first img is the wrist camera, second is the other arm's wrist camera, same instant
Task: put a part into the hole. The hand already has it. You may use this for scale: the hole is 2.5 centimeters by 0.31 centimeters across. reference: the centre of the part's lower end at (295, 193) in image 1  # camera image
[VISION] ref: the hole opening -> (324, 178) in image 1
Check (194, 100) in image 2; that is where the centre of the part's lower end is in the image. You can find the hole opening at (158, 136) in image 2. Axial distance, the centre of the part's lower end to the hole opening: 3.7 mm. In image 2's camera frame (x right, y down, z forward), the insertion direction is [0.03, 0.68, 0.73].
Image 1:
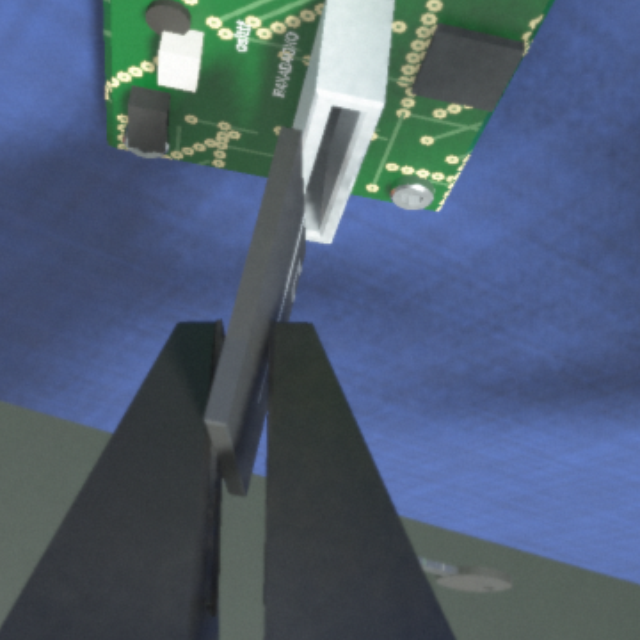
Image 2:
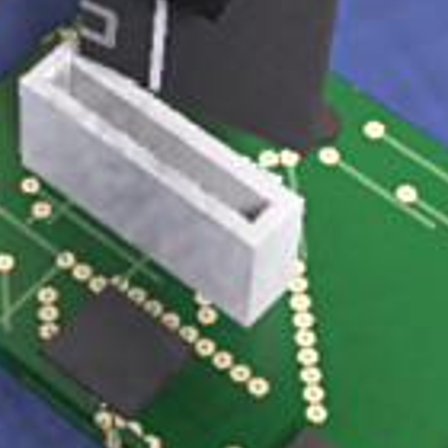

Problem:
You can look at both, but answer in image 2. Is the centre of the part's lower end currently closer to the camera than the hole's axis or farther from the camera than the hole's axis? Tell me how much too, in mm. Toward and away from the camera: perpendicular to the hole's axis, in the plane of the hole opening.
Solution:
1.5 mm farther
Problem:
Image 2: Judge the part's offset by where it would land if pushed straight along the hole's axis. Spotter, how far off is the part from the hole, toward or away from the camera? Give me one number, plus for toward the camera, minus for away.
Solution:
-1.5 mm
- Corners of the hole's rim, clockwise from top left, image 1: (331, 108), (361, 114), (318, 235), (293, 230)
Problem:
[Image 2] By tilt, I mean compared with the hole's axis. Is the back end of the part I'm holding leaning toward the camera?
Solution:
No.
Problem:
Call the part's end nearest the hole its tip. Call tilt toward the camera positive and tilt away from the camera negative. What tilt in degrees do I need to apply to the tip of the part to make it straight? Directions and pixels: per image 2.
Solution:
-5.7°
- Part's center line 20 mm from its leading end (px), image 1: (254, 356)
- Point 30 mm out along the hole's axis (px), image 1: (295, 424)
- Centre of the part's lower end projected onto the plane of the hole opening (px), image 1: (298, 164)
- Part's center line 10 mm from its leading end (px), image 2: (202, 24)
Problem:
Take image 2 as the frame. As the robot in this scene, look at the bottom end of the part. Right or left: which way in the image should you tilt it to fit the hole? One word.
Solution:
right
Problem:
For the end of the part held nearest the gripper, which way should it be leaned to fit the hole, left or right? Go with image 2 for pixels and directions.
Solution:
left
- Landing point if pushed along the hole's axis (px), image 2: (193, 125)
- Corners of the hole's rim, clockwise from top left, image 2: (48, 76), (69, 57), (273, 198), (251, 219)
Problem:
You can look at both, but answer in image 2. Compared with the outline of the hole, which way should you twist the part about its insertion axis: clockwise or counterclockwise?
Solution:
Twist it clockwise.
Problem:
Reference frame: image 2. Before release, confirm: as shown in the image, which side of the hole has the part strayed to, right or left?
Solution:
Right
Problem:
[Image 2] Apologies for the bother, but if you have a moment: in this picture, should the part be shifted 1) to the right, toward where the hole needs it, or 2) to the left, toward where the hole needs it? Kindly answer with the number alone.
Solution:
2
